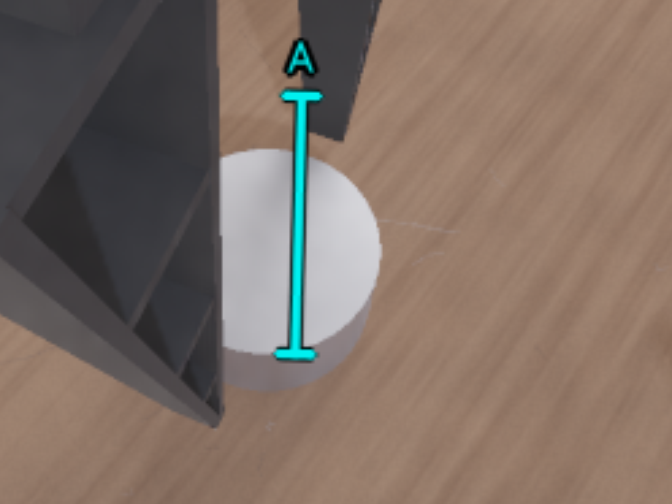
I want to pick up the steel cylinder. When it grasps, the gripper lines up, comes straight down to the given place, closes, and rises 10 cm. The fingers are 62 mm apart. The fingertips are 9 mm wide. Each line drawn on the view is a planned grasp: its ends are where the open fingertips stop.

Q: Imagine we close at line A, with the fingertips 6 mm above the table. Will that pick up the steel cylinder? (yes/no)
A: no
